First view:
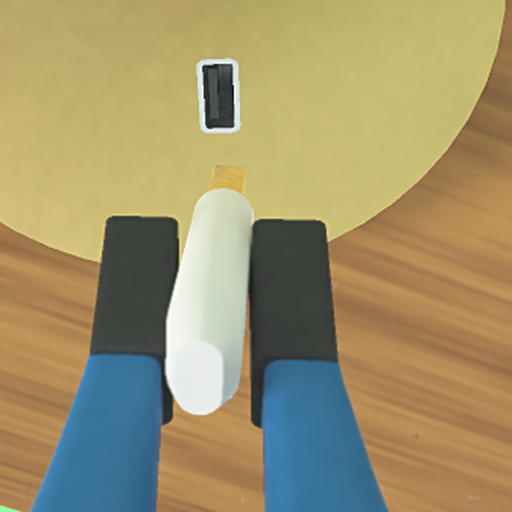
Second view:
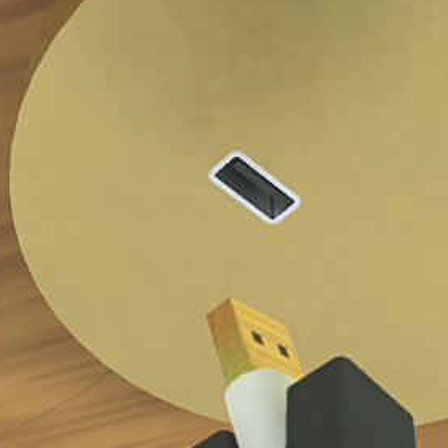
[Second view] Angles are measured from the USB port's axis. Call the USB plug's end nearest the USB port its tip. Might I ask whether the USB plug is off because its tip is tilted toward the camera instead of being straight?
Yes
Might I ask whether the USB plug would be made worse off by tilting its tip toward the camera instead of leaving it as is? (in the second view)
Yes
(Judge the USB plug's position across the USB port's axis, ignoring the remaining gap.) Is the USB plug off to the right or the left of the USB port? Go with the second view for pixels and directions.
It's off to the left.
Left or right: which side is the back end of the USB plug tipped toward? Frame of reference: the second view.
Right
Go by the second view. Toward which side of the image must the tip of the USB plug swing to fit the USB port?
Right
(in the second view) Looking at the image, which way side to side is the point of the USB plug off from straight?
Left
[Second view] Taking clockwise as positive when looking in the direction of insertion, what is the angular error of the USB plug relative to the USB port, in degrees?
3°
